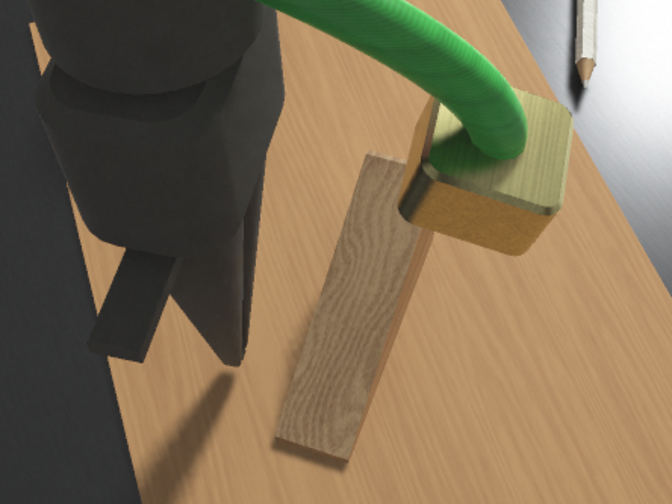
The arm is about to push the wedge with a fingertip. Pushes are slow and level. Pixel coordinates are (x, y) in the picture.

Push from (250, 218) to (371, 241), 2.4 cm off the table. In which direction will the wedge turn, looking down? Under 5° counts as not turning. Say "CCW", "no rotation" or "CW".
CW
